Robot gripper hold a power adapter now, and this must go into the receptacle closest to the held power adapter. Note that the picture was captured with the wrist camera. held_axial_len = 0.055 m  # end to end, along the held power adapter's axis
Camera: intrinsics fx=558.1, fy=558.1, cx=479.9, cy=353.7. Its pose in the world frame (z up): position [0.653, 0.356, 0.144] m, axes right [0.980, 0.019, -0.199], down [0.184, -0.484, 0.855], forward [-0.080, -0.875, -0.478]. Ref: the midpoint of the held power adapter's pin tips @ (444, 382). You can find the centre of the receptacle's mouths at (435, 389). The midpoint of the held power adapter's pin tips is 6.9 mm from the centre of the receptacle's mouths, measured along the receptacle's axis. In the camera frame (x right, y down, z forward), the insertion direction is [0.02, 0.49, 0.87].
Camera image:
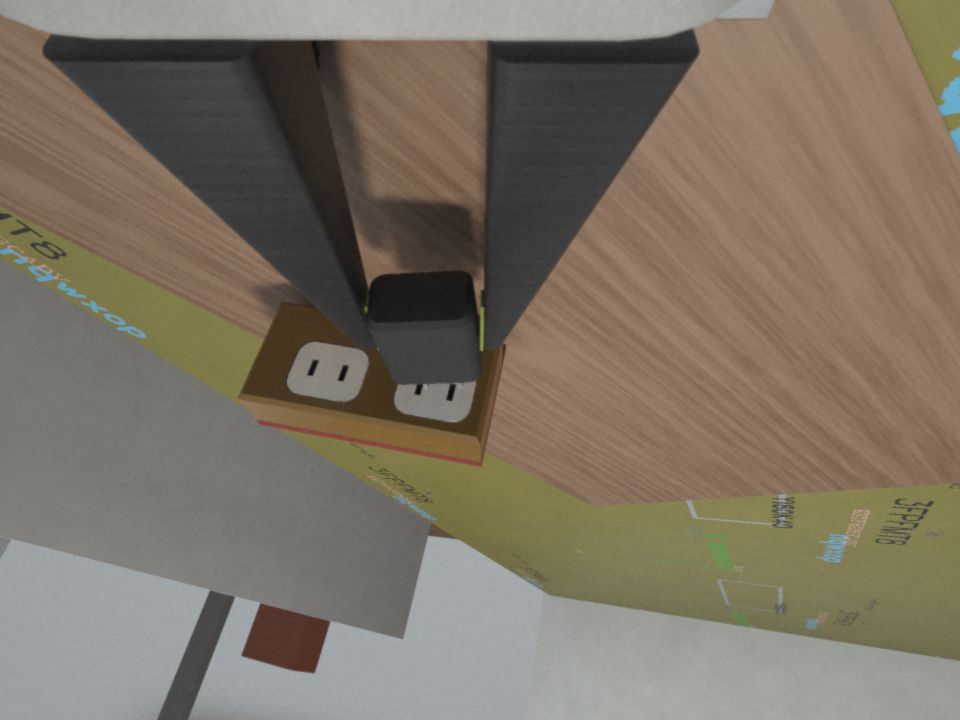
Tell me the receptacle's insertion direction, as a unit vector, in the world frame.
[0.04, -1.00, 0.00]
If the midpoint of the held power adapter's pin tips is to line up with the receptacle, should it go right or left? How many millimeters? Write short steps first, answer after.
Leading end at (444, 382), receptacle at (435, 389)
Gap along the axis ≈ 6.9 mm
Pushed straight in, it lands at (445, 390)
Its miss has a component of 9.9 px right
Scale that way ≈ 2.58 px/mm
Offset = 9.9 / 2.58 = 3.8 mm
=> 3.8 mm left
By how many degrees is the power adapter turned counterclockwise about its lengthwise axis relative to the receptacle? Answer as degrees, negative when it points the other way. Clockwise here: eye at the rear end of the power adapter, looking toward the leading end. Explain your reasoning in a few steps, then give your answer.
Across its leading end, its midline runs from (425, 382) to (462, 381)
Matched to the receptacle, that would run from (426, 379) to (462, 385)
So it's rolled about 12° counterclockwise
=> +12
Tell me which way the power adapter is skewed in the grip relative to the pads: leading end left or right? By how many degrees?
5° right
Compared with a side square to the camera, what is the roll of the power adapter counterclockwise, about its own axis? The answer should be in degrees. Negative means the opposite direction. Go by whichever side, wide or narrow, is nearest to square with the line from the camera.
-16
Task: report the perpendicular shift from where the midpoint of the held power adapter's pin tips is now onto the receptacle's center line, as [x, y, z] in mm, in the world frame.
[-4.0, -0.2, 0.4]
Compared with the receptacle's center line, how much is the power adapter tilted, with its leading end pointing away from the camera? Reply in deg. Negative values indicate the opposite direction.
-1
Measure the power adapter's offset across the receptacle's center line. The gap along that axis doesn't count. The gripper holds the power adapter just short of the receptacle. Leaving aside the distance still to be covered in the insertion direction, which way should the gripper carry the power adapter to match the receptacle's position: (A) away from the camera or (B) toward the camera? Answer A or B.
A
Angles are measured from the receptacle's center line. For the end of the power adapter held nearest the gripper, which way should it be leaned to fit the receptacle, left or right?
right
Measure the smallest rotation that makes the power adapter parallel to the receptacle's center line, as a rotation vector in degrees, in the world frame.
[0, 0, -3]
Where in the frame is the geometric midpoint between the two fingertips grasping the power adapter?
(431, 342)
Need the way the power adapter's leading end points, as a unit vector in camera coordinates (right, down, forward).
[0.08, 0.50, 0.87]
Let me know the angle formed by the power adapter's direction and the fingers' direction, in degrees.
5
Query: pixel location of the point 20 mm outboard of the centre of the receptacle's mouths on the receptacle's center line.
(430, 365)
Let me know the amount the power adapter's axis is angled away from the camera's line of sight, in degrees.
28
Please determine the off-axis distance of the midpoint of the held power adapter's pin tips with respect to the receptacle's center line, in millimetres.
4.0
